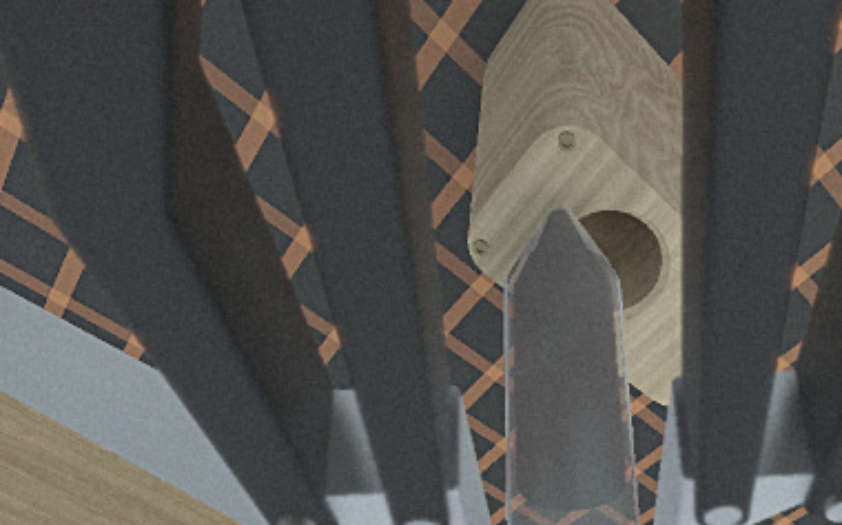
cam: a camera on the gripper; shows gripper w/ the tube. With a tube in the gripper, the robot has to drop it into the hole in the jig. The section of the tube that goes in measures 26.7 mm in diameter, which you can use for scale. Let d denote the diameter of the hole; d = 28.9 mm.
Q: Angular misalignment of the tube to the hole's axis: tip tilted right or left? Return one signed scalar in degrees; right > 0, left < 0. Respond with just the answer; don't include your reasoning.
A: -1

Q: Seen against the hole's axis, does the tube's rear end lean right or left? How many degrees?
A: right, 1 degree

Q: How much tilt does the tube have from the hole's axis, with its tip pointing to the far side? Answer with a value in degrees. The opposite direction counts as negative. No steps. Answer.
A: -10

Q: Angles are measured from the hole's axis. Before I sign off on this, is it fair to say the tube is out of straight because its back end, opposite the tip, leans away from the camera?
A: Yes

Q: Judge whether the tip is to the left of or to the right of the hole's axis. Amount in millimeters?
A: left, 12.1 mm

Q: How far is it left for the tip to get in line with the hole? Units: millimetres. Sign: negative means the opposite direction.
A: -12.1

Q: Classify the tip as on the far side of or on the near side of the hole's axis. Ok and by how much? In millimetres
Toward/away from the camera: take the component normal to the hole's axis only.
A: near side, 19.5 mm

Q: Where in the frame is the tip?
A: [559, 217]

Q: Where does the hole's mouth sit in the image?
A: [608, 268]

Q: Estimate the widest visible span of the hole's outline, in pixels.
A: 109 px

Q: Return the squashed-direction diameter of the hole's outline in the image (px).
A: 101 px

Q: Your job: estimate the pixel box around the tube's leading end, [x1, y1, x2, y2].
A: [545, 204, 572, 229]

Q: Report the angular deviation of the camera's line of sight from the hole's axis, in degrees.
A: 33 degrees

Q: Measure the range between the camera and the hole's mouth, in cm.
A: 24.1 cm

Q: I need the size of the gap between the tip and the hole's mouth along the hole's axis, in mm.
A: 9.3 mm

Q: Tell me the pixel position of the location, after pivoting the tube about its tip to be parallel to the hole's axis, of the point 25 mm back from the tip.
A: [558, 281]

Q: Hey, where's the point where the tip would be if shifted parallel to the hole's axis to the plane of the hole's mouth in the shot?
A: [559, 195]
